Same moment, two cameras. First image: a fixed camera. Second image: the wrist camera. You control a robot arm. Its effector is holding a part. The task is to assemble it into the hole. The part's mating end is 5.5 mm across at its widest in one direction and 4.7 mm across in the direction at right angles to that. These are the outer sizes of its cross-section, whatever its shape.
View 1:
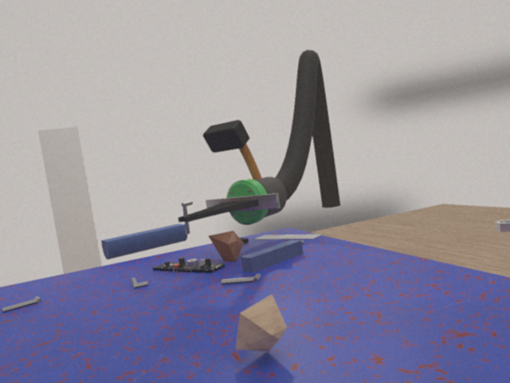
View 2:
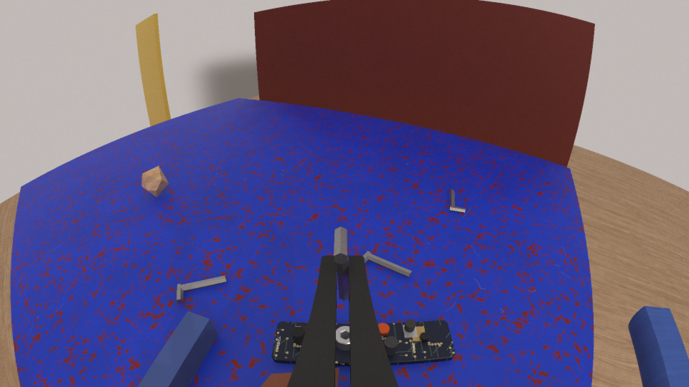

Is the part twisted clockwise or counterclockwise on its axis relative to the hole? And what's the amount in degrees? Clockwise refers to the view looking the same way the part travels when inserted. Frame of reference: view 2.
Unclear from this view: somewhere between 24° clockwise and 5° counterclockwise. I'd look again from closer, or from another side.
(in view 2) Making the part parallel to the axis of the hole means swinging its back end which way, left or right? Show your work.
Bottom at [344, 296]
30 mm back along its center line: [341, 249]
If it were straight, that would be at [344, 249]
The difference has a component of 3.1 px left
At about 2.48 px/mm, that's 3.1 / 2.48 = 1.2 mm
Its back end leans asin(1.2 / 30) = 2° that way, so its bottom points right
=> right
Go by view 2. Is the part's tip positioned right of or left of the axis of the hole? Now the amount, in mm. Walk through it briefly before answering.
Bottom at [344, 296], hole at [345, 334]
Gap along the axis ≈ 33.1 mm
Pushed straight in, it lands at [344, 333]
Its miss has a component of 1.4 px left
Scale that way ≈ 1.82 px/mm
Offset = 1.4 / 1.82 = 0.8 mm
=> left, 0.8 mm
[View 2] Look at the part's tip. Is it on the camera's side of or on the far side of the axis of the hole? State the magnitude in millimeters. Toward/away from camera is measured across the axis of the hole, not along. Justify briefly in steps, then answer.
View 2: bottom at [344, 296], hole at [345, 334]
View 1: bottom at [188, 233], hole at [192, 260]
Let g be the gap along the axis, d the offset away from view 2's camera, and s the offset to the right in view 2
s ≈ -0.8 mm
In view 2 it looks 18.1 mm out along the axis: 0.53 g + 0.85 d = 18.1
In view 1 it looks 32.2 mm out along the axis: 0.98 g - 0.14 d + 0.14 s = 32.2
Solving: g = 33.1 mm, d = 0.7 mm
=> far side, 0.7 mm
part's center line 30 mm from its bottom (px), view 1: [184, 209]
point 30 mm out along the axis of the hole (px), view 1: [188, 236]
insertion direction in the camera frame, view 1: [0.14, 0.99, 0.07]
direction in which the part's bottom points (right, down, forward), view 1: [0.11, 0.99, 0.10]
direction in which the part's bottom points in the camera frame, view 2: [0.04, 0.86, 0.51]
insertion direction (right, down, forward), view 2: [0.00, 0.86, 0.52]
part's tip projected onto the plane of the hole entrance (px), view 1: [192, 260]
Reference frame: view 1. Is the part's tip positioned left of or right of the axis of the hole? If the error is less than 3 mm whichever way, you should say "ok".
ok
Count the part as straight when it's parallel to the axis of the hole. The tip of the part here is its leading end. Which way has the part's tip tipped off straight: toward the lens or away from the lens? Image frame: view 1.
Away from the lens, by 2°.
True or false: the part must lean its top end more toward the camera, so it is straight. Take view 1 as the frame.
False
